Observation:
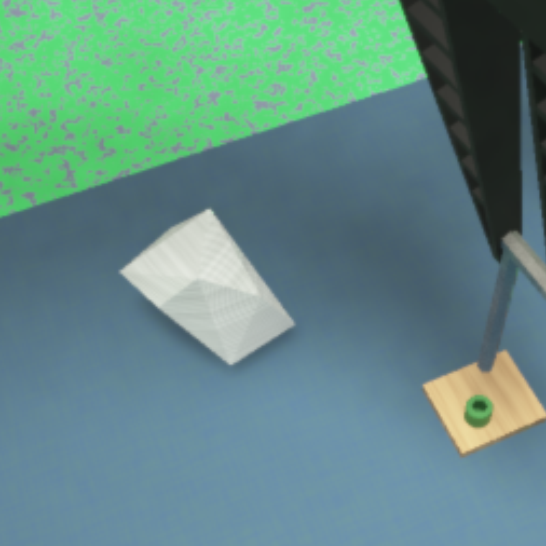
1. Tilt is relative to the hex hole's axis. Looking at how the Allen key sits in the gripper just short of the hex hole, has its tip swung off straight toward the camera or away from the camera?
Its tip has swung 2° away from the camera.
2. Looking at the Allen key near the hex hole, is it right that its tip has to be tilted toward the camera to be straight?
Yes
